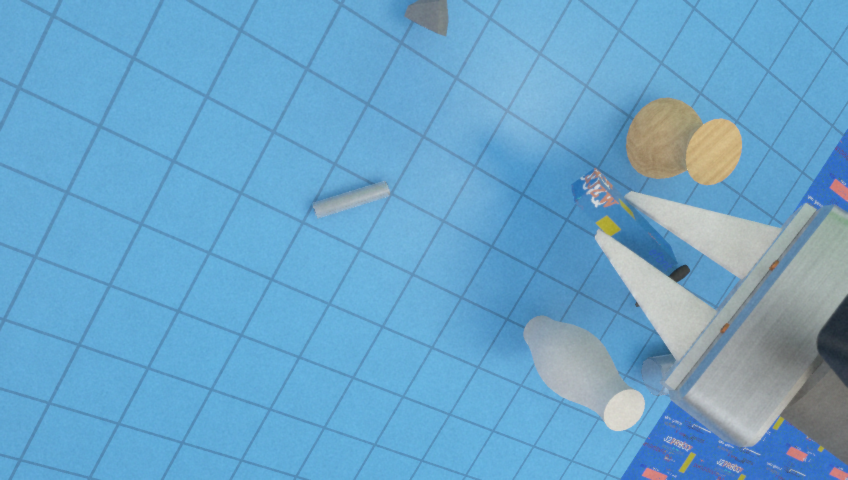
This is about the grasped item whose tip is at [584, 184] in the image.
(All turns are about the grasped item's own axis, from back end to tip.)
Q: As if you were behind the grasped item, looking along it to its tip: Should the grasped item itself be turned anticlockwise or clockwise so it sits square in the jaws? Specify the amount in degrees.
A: 32° clockwise
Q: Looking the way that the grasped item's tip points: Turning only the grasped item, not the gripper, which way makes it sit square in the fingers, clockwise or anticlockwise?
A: Clockwise
